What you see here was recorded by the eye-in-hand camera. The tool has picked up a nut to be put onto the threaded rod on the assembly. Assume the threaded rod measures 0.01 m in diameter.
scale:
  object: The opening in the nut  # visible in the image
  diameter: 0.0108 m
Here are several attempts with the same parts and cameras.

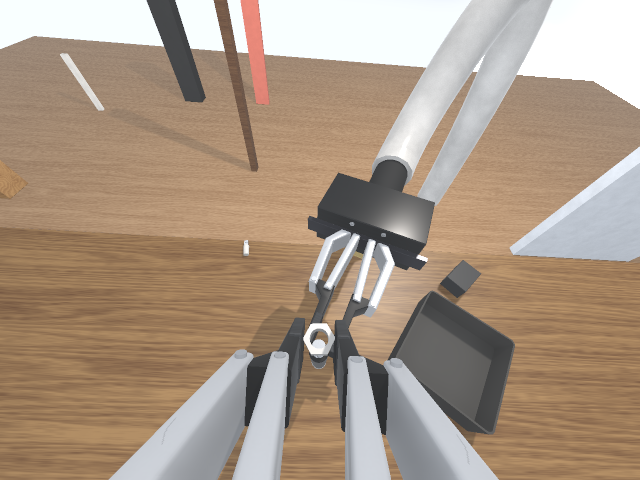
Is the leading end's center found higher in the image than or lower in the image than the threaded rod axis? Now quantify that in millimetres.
0.1 mm lower

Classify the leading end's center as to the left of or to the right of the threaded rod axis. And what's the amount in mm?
0.2 mm right

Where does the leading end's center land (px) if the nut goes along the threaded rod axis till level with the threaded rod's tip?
(319, 346)

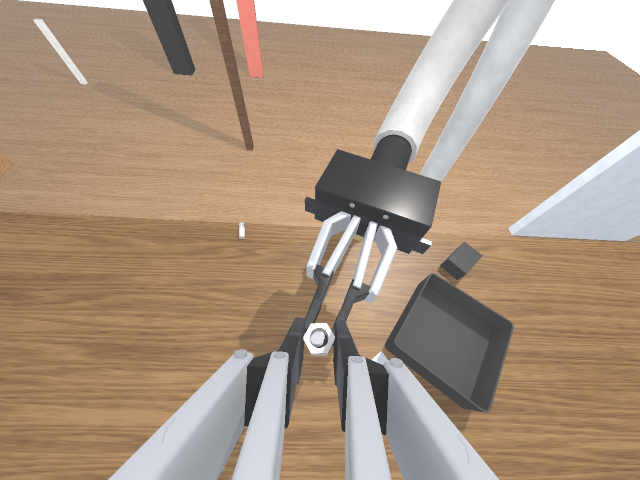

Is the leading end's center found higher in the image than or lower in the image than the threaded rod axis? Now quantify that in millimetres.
3.4 mm lower

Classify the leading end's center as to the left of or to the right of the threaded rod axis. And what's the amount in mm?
1.3 mm right

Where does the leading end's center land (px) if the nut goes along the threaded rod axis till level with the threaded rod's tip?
(319, 342)

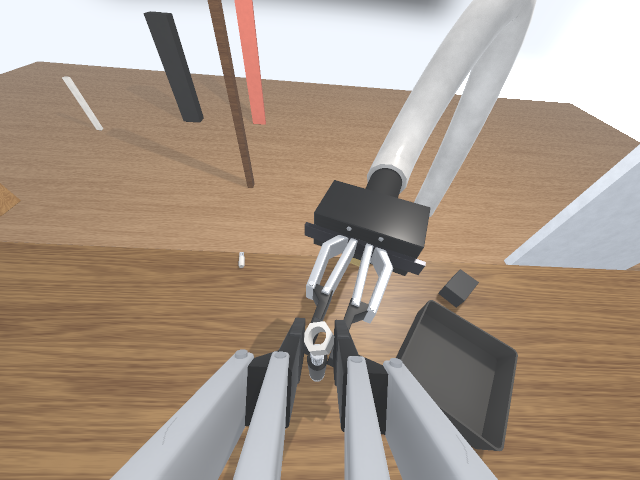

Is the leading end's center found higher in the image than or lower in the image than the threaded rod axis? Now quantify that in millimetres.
1.9 mm higher

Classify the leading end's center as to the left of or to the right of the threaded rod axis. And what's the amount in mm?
2.2 mm right

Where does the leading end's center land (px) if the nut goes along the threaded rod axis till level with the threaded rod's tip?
(320, 348)

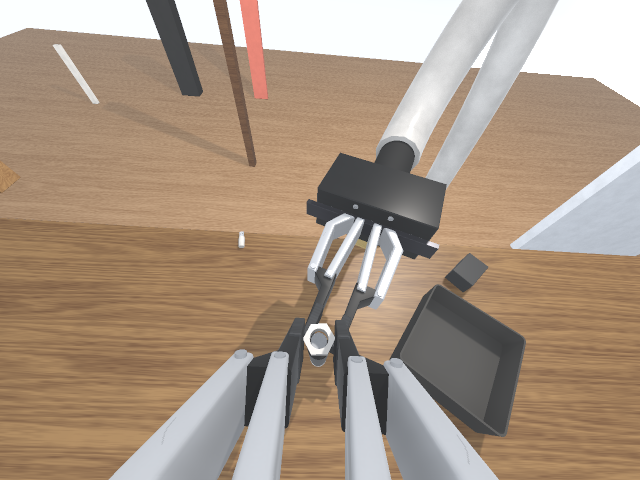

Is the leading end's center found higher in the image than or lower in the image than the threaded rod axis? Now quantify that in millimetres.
0.1 mm higher

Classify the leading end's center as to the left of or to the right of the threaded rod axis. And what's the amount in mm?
0.1 mm right

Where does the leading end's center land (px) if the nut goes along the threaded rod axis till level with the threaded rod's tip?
(319, 340)

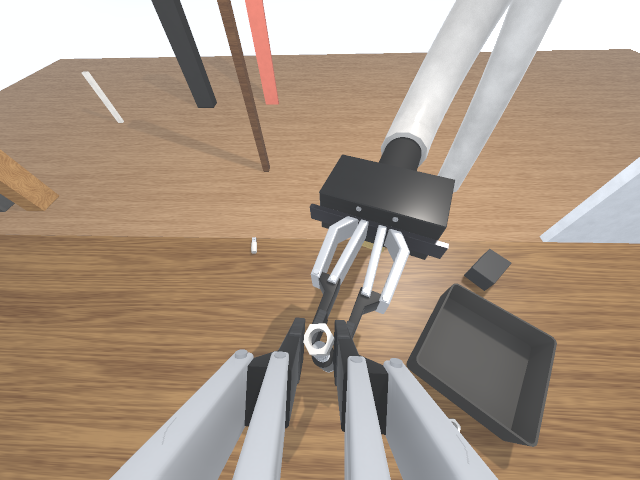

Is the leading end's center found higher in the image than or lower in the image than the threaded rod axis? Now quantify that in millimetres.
4.8 mm higher

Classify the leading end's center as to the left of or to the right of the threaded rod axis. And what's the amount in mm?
0.5 mm right

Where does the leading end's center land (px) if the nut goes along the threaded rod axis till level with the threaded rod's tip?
(320, 340)

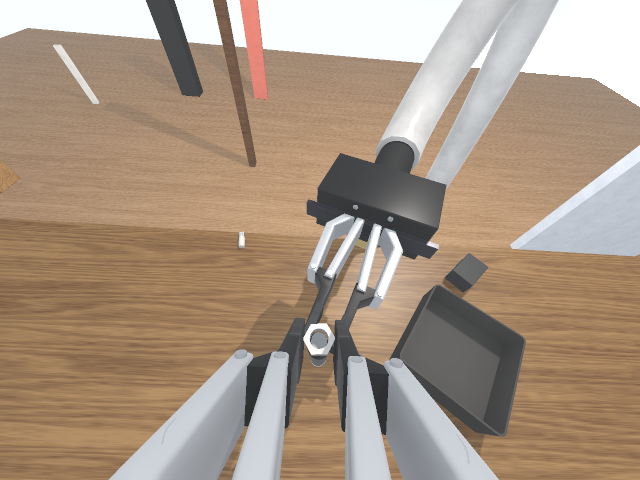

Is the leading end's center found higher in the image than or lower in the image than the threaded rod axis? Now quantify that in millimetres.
0.0 mm

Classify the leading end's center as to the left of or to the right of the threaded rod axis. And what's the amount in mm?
0.0 mm

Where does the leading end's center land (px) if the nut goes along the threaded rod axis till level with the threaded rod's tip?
(319, 341)

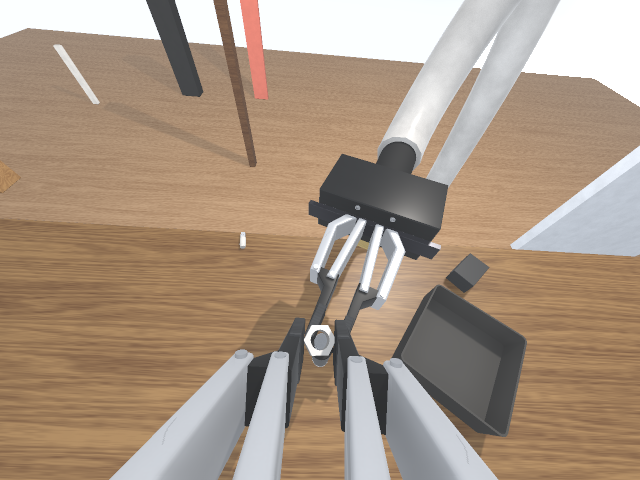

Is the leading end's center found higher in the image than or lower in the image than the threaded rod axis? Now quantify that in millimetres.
0.4 mm higher

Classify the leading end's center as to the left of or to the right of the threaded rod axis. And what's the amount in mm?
2.6 mm left

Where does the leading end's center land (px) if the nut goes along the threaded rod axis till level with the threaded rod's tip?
(318, 340)
